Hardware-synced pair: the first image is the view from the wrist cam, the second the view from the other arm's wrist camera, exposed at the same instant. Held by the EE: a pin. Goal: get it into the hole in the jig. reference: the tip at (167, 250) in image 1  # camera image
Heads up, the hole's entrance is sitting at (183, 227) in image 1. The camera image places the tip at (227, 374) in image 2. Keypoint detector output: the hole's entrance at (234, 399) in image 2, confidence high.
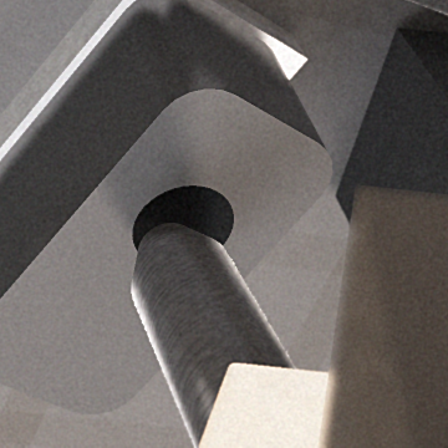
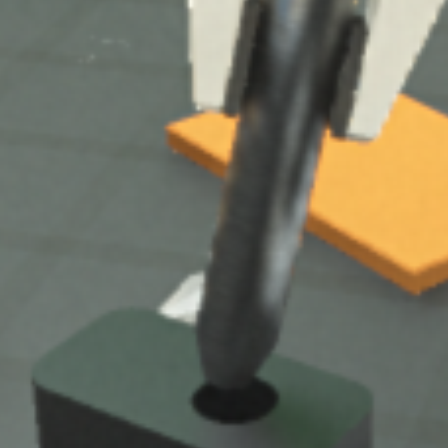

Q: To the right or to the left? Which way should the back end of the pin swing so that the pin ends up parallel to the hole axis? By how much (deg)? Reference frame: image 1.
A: Left, 5°
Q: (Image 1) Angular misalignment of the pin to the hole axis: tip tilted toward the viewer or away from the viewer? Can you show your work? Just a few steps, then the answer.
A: If it were straight, the pin would be seen about 43° from end-on
It's seen about 32° from end-on
Its back end leans 43 - 32 = 11° toward the viewer, so its tip points away from the viewer
=> Away
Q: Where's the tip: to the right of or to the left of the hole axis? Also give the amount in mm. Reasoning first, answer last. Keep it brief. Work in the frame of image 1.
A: Tip at (167, 250), hole at (183, 227)
Gap along the axis ≈ 2.4 mm
Pushed straight in, it lands at (162, 236)
Its miss has a component of 22.4 px to the left
Scale that way ≈ 8.92 px/mm
Offset = 22.4 / 8.92 = 2.5 mm
=> Left, 2.5 mm
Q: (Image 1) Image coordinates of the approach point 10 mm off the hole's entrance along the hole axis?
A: (204, 288)
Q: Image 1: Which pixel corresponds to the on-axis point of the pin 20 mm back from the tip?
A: (218, 351)
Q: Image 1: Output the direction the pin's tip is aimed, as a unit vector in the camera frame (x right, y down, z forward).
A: [-0.25, -0.28, 0.93]
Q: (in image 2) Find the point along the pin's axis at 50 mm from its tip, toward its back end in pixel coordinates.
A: (300, 40)
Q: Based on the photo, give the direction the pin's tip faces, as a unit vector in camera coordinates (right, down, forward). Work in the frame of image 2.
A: [-0.22, 0.87, 0.45]
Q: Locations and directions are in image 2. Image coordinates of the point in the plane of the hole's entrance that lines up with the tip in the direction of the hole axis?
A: (227, 389)
